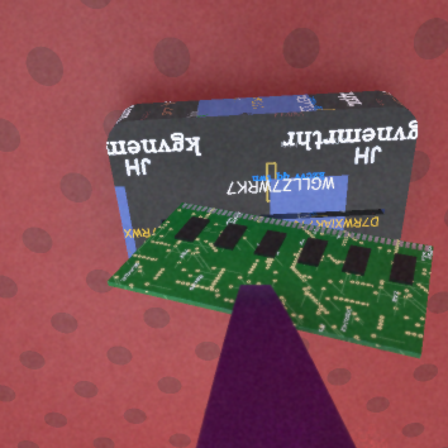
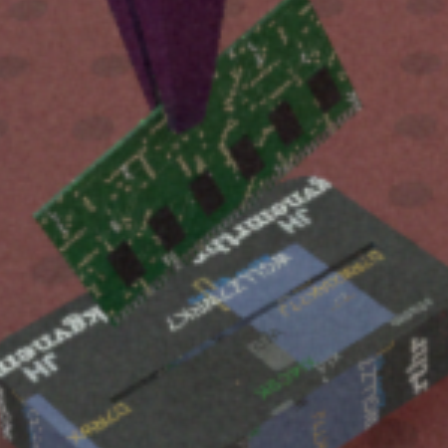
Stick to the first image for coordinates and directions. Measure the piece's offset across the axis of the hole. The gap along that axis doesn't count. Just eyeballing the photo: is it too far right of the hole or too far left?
It's too far right.

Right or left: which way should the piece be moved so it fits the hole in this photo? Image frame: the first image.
left

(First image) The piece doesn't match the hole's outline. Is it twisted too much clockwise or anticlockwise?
clockwise

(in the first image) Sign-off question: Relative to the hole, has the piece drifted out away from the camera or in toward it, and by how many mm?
In toward the camera, 8.0 mm

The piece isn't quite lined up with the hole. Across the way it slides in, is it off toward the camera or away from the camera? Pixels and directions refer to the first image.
toward

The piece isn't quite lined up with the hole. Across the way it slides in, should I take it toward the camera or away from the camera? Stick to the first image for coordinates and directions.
away

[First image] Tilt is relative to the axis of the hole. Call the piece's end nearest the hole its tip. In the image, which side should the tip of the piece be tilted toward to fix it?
Left

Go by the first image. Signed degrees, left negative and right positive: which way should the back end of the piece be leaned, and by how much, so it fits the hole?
+21.0°

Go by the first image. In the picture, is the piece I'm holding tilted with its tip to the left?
No
